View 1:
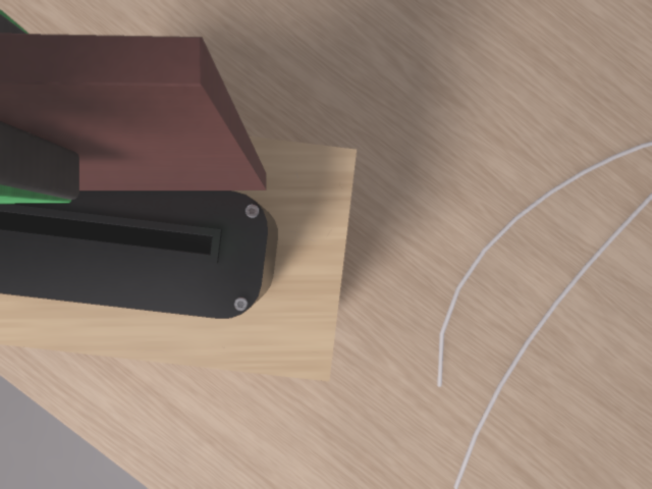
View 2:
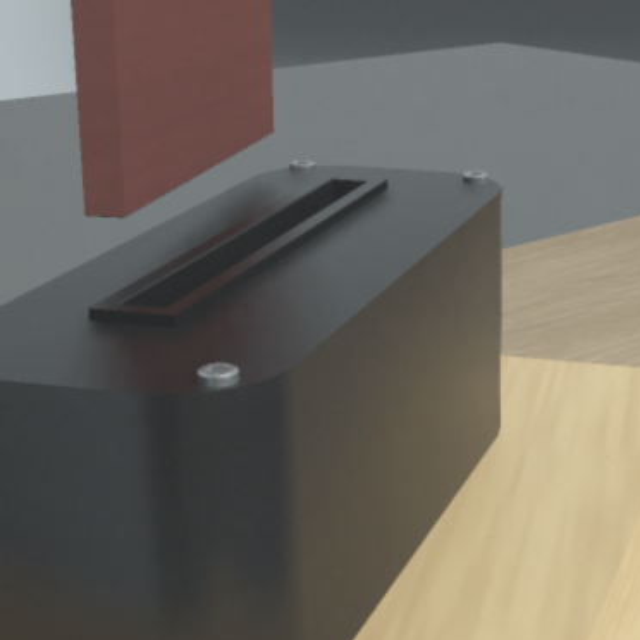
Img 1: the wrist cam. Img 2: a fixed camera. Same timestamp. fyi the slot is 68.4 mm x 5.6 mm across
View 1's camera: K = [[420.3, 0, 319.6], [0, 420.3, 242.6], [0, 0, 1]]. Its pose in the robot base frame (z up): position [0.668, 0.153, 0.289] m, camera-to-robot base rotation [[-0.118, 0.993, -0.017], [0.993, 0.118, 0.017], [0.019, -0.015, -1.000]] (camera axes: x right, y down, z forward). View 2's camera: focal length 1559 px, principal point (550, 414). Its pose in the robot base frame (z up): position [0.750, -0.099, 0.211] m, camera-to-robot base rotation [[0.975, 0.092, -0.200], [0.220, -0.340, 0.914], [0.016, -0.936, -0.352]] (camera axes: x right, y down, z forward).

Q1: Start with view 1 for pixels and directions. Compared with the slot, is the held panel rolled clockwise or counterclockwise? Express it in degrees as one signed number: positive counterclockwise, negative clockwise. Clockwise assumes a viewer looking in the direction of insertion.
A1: 7
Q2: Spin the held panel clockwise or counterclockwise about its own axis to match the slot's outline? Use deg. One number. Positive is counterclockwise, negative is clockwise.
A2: -7
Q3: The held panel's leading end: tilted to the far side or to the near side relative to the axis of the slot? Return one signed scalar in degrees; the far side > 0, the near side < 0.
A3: 2
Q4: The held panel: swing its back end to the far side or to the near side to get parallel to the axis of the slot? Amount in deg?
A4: far side, 2°
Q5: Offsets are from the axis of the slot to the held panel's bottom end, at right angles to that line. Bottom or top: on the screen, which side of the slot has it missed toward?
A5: top
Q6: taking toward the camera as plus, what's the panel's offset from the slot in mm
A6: +14 mm
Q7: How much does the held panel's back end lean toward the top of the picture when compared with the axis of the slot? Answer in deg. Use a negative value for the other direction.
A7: 0
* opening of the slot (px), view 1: (98, 232)
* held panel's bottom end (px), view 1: (150, 181)
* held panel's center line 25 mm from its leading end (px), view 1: (112, 166)
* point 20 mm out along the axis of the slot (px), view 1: (58, 228)
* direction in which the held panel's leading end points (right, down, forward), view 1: [-0.05, 0.00, 1.00]
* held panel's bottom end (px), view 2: (193, 168)
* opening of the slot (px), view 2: (261, 233)
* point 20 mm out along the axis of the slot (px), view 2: (253, 78)
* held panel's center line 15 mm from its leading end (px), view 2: (188, 60)
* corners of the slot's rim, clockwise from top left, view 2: (118, 303), (332, 178), (367, 181), (164, 307)
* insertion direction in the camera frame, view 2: [-0.02, 0.94, 0.35]
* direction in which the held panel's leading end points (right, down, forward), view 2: [-0.03, 0.95, 0.33]
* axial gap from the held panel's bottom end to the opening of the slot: 4 mm
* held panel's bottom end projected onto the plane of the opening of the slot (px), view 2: (195, 199)
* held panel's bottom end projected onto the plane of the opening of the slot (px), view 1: (155, 184)
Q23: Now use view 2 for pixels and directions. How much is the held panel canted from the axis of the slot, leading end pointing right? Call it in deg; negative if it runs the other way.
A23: -1
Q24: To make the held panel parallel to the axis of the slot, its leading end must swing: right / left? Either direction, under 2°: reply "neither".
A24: neither
